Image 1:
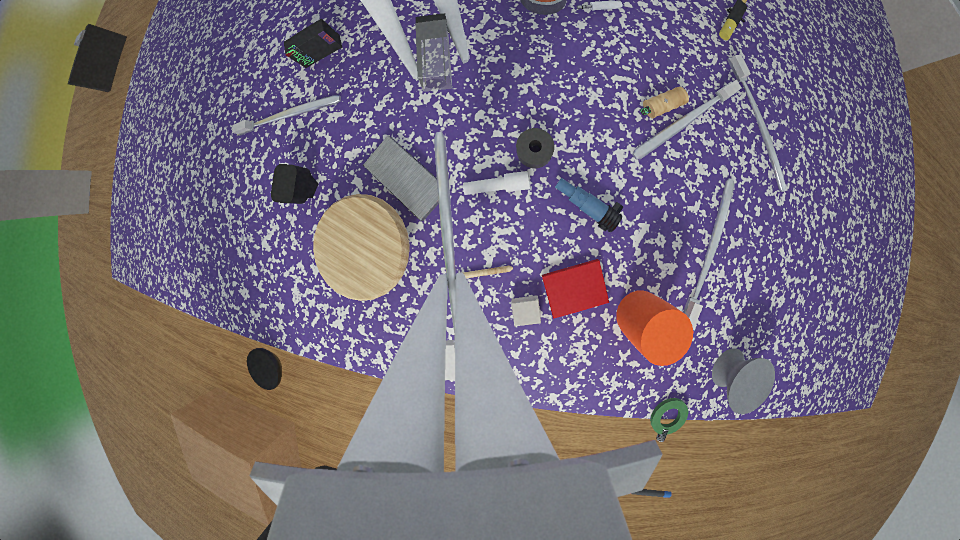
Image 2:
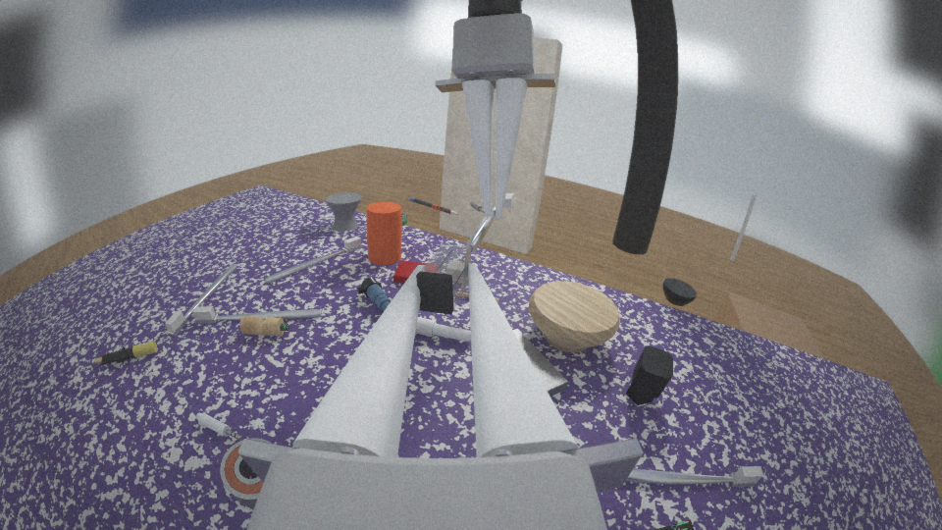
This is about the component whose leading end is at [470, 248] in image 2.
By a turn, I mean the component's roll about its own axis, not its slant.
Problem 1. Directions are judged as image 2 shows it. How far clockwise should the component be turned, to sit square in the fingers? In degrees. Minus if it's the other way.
0.0
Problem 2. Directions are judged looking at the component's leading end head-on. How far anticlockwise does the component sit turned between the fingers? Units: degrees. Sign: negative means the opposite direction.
0.0
